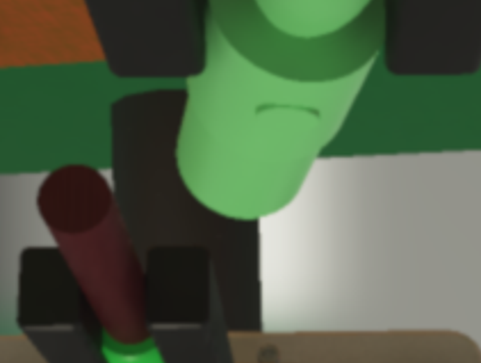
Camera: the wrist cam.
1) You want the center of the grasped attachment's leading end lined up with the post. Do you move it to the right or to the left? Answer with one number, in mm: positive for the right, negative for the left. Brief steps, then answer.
Leading end at [242, 158], post at [74, 198]
Gap along the axis ≈ 1.6 mm
Pushed straight on, it lands at [243, 165]
Its miss has a component of 171.4 px to the right
Scale that way ≈ 9.43 px/mm
Offset = 171.4 / 9.43 = 18.2 mm
Answer: -18.2
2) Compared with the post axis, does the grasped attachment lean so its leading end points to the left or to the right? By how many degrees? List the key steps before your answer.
Leading end at [242, 158]
20 mm back along its center line: [278, 59]
If it were straight, that would be at [230, 60]
The difference has a component of 46.5 px to the right
At about 11.14 px/mm, that's 46.5 / 11.14 = 4.2 mm
Its tail end leans asin(4.2 / 20) = 12° that way, so its leading end points to the left
Answer: 12 degrees left
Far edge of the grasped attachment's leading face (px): [224, 100]
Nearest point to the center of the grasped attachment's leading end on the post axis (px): [71, 192]
